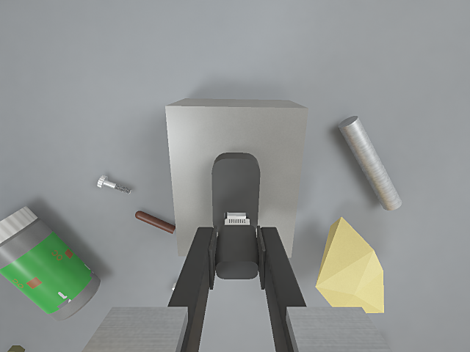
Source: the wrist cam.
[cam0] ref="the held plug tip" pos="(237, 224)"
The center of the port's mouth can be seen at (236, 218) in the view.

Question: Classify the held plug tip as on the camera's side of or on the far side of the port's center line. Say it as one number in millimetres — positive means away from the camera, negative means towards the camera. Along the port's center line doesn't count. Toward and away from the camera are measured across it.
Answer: 0.7
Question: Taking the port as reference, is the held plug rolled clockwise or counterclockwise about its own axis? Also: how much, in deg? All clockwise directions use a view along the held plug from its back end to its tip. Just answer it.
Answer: counterclockwise, 1 degree
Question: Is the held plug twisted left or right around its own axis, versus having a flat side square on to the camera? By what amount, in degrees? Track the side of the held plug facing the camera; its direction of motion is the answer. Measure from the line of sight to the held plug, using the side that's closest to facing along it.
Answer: 0 degrees
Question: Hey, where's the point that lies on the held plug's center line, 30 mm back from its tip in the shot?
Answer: (237, 263)
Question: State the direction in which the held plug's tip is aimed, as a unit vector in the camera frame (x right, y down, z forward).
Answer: [0.00, -0.37, 0.93]
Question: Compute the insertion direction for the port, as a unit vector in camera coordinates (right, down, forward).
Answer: [0.00, -0.37, 0.93]
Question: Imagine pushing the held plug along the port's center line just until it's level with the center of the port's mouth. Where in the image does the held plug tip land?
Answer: (237, 219)
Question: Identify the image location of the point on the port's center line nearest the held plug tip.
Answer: (236, 223)
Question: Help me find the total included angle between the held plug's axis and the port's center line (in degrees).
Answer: 0 degrees
